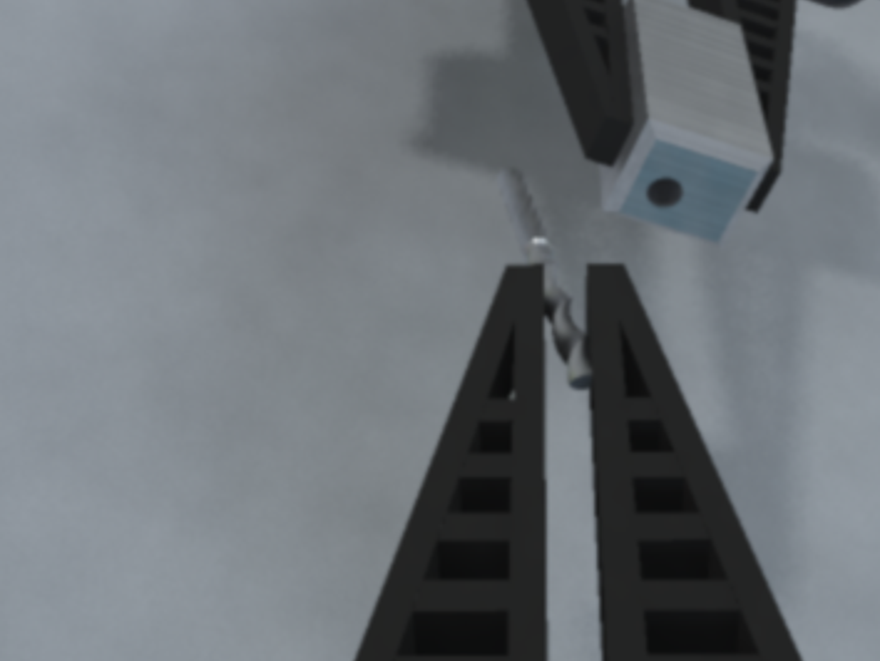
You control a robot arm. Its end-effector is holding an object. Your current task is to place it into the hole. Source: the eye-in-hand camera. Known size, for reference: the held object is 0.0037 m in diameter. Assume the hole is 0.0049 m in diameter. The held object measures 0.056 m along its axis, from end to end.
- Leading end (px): (510, 179)
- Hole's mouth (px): (664, 192)
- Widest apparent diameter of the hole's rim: 37 px
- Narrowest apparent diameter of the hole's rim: 30 px
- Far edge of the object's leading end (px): (511, 192)
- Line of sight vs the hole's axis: 35.8 degrees
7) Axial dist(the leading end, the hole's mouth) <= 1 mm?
Yes
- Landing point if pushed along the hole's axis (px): (510, 176)
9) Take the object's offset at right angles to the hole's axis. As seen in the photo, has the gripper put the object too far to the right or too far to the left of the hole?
It has put it too far to the left.
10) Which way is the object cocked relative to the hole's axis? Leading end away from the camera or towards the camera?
Away
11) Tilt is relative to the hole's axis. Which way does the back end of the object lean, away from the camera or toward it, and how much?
Toward the camera, 14.2 degrees.
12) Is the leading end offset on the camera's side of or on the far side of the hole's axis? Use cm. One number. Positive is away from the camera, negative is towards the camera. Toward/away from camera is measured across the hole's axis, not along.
-0.40
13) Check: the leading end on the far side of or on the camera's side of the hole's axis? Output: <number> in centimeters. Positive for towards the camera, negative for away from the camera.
0.40
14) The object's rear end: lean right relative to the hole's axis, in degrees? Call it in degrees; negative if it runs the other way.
9.5
